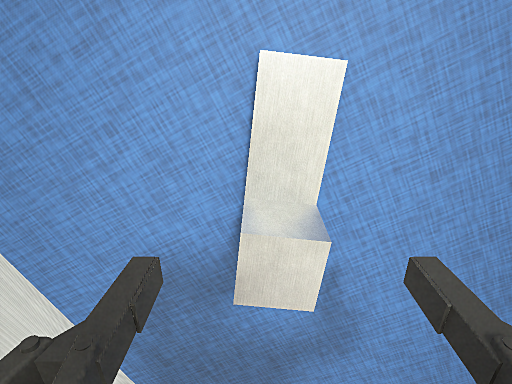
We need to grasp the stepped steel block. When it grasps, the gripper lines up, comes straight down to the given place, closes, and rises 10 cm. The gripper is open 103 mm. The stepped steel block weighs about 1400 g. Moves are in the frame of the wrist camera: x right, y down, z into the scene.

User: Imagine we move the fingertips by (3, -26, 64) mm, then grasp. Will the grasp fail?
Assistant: No.

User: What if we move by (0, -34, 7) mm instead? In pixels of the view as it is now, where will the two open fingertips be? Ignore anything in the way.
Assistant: (166, 189) and (397, 188)
